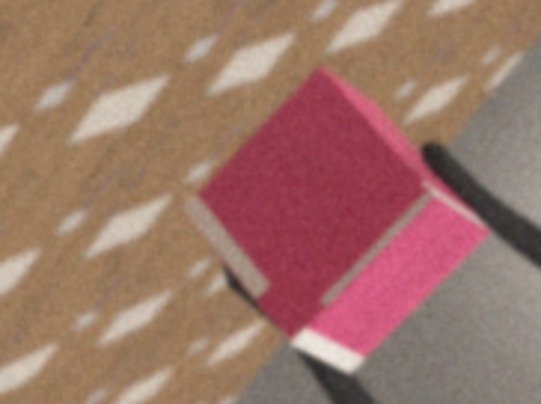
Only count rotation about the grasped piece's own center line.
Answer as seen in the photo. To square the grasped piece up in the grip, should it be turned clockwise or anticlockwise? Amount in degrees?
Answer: Clockwise, 18°
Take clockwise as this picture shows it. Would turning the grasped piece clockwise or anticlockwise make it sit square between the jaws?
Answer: Clockwise
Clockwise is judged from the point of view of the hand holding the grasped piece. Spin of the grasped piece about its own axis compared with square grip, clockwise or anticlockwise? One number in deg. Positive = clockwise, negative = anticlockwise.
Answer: 18
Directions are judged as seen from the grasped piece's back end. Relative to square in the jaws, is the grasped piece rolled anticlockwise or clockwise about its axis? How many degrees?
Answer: Clockwise, 18°
